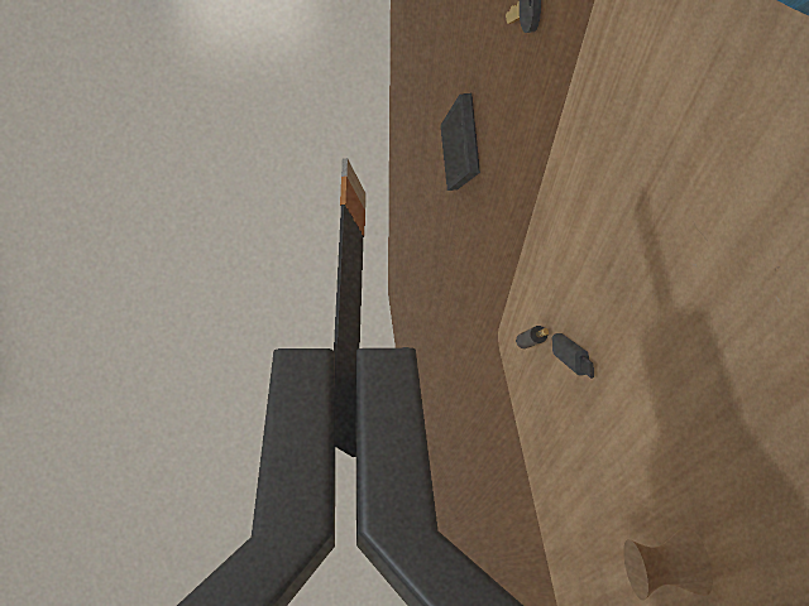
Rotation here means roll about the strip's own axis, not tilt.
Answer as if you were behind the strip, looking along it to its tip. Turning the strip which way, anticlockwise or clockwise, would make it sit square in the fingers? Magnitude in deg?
17° clockwise
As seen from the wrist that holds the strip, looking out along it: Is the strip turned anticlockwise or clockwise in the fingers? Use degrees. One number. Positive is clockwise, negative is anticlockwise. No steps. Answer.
-17
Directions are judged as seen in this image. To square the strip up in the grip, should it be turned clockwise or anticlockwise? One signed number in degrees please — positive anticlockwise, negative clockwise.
-17
